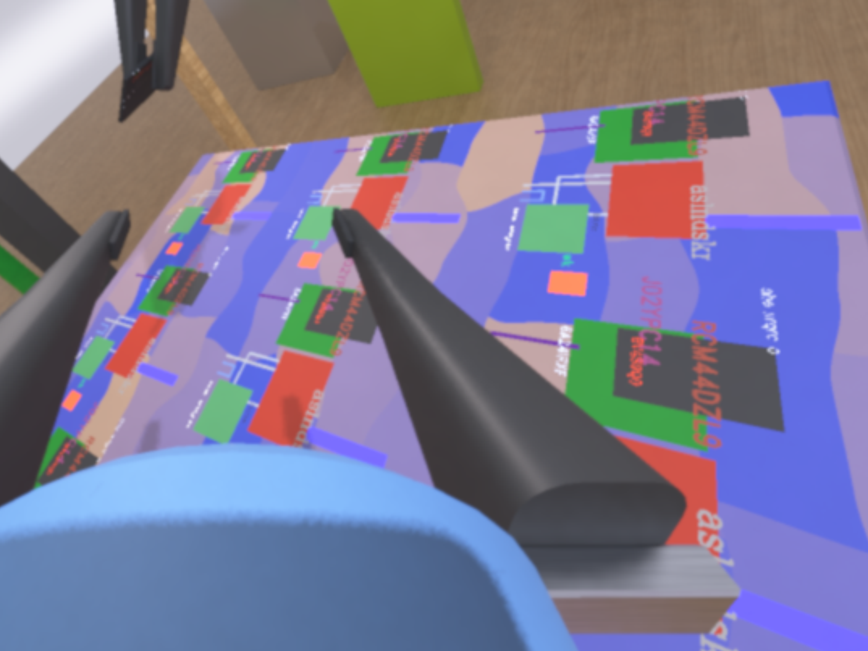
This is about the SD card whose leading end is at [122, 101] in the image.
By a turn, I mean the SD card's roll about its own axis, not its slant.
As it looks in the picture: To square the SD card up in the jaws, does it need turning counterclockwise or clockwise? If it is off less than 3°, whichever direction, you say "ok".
counterclockwise

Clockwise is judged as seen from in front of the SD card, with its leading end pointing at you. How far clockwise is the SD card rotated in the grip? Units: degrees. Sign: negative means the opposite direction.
31.9

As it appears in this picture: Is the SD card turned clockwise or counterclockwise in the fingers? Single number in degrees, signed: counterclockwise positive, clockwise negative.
-31.9

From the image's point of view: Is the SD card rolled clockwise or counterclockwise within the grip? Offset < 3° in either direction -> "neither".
clockwise
